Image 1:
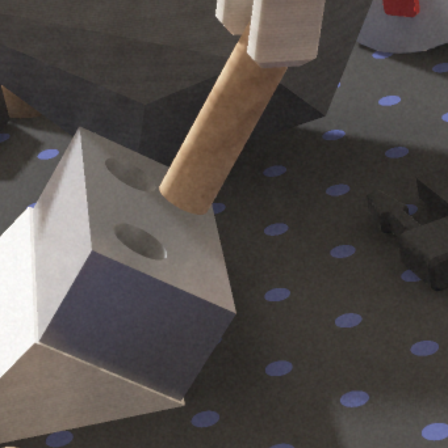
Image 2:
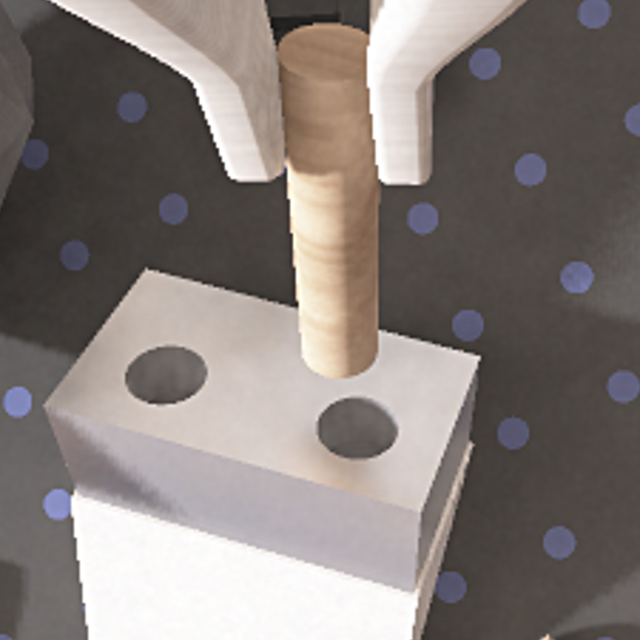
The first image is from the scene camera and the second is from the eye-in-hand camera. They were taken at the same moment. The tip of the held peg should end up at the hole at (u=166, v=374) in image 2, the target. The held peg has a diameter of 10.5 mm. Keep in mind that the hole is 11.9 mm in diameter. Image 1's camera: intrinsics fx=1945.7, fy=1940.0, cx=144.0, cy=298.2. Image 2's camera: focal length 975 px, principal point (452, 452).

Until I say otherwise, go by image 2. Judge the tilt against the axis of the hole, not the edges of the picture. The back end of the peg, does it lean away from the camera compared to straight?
No
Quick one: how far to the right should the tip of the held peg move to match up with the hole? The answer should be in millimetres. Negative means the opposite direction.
-24.7
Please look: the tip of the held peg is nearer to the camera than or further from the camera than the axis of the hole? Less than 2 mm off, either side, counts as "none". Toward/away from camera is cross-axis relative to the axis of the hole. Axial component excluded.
nearer
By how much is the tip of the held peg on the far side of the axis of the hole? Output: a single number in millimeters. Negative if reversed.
-8.3
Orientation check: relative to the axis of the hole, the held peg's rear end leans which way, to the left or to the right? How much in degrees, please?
1° left
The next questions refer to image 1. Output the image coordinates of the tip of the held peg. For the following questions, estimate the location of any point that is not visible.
(183, 199)
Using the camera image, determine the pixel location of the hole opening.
(130, 174)
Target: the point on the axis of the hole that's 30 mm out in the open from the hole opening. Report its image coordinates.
(200, 54)
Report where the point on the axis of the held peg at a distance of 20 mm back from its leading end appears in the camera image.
(230, 113)
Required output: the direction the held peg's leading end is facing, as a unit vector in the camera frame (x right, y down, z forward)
[-0.44, 0.80, 0.41]
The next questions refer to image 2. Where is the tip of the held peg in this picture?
(340, 349)
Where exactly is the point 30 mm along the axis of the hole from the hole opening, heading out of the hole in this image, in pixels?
(129, 209)
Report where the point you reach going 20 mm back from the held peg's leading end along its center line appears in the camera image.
(336, 239)
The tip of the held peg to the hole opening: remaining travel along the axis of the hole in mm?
10.1 mm
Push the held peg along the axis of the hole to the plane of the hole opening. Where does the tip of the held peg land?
(341, 397)
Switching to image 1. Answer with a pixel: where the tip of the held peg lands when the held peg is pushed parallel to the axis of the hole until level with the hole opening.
(158, 240)
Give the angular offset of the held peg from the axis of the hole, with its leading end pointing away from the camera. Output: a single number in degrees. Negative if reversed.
1
